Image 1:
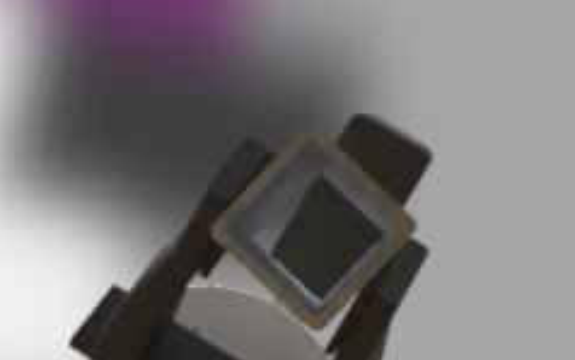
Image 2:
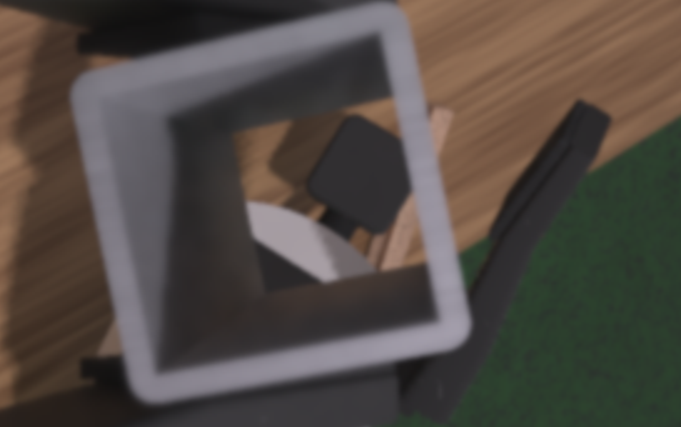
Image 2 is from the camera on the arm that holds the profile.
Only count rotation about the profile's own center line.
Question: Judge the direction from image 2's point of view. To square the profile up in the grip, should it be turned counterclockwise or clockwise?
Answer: clockwise
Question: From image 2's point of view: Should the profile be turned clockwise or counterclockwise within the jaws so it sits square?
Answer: clockwise
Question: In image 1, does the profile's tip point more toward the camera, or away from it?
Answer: toward
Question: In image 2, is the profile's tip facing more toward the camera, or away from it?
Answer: away
